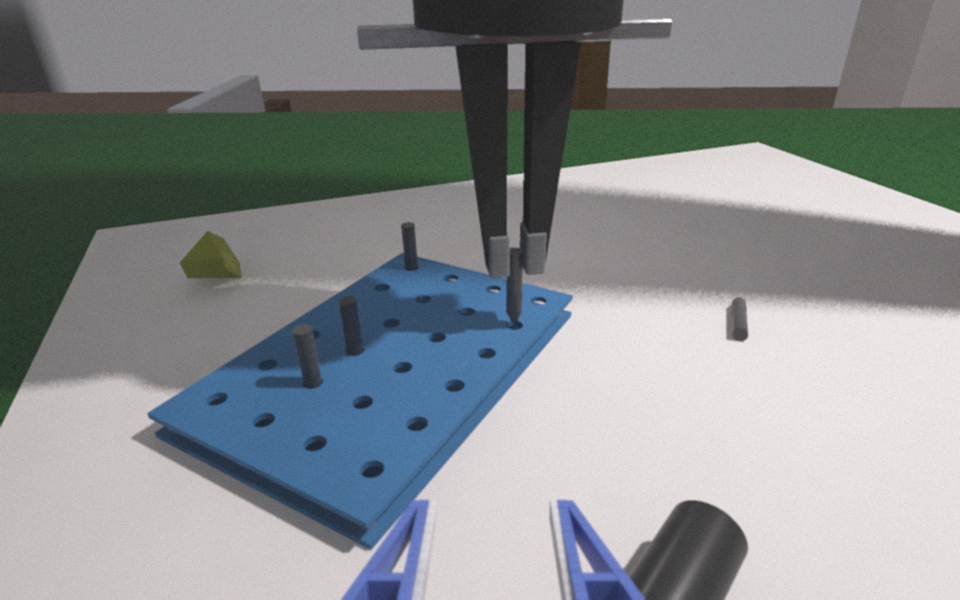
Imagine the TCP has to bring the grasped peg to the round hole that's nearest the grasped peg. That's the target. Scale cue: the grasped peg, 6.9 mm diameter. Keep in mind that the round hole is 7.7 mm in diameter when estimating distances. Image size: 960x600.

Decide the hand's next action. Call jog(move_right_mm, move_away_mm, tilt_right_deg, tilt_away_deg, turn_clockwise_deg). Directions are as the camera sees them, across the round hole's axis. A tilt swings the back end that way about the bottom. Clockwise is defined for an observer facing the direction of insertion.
jog(0.1, 0.1, 0, 0, 0)
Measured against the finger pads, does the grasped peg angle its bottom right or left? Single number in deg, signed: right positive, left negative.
0
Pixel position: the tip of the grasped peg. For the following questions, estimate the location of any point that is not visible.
(514, 320)
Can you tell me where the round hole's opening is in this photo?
(514, 325)
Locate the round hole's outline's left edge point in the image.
(505, 325)
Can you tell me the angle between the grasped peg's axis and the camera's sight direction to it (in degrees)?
58
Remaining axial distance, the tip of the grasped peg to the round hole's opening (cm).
0.27 cm
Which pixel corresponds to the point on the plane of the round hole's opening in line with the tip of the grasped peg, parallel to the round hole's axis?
(514, 325)
